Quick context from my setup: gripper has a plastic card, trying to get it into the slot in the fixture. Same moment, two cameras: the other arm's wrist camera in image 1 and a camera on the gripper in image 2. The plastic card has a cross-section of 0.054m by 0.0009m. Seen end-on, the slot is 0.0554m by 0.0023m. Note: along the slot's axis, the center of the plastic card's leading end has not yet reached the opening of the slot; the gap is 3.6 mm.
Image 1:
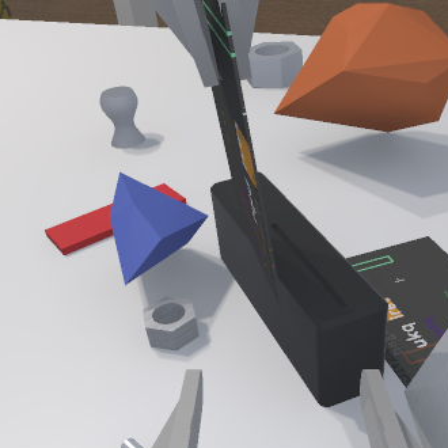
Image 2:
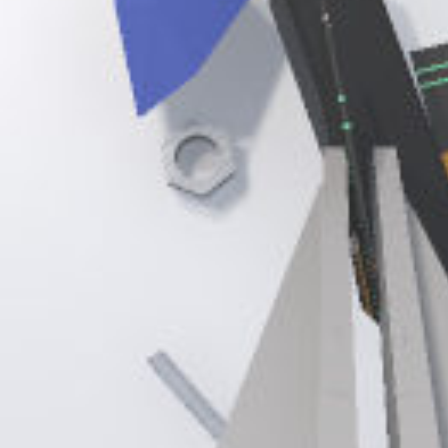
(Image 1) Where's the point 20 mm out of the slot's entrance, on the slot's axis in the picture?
(303, 209)
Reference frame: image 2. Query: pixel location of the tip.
(341, 199)
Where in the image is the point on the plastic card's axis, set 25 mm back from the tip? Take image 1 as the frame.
(246, 195)
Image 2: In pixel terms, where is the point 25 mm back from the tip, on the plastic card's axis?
(344, 191)
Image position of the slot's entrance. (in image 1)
(305, 261)
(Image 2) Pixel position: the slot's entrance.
(401, 193)
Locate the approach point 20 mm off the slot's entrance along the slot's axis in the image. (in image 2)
(415, 184)
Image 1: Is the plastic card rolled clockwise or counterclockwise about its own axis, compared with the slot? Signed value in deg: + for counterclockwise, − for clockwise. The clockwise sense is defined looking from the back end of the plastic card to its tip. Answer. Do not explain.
-8
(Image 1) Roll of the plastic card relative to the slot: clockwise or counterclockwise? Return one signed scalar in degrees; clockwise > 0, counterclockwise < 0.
+8
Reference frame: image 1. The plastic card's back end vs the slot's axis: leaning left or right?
left
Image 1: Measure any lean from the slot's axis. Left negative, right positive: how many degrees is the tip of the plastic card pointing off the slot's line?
5°
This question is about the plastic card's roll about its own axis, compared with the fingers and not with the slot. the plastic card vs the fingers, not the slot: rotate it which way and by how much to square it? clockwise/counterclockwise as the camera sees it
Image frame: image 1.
clockwise, 11°
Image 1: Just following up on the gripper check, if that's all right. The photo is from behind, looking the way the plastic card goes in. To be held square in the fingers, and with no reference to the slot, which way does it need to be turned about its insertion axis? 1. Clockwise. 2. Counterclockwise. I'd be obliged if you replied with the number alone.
1
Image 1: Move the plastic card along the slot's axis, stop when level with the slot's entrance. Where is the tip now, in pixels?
(261, 269)
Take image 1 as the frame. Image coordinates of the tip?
(260, 260)
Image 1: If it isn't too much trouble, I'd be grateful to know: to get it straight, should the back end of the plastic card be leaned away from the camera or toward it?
Away
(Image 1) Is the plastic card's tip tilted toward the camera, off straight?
No.
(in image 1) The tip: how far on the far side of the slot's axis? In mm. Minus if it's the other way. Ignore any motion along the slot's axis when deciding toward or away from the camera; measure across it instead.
-2.6
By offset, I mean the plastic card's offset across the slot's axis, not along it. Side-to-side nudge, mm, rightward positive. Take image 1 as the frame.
15.2 mm
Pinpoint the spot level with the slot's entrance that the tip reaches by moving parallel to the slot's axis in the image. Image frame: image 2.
(340, 201)
